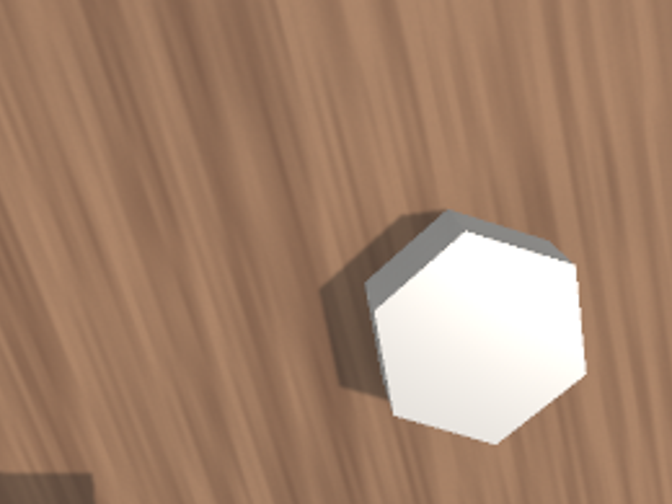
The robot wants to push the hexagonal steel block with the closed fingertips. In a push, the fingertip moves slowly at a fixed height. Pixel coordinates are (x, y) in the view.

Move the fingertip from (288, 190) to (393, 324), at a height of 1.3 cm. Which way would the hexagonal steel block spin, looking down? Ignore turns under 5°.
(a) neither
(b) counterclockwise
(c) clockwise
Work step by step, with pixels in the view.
In the view, it goes mostly down.
The center of mass is at (471, 327). Projected to the push's height, it's at (476, 334).
The push's line passes left of the center of mass.
Pushing down, left of the center of mass, turns it counterclockwise.
Answer: b
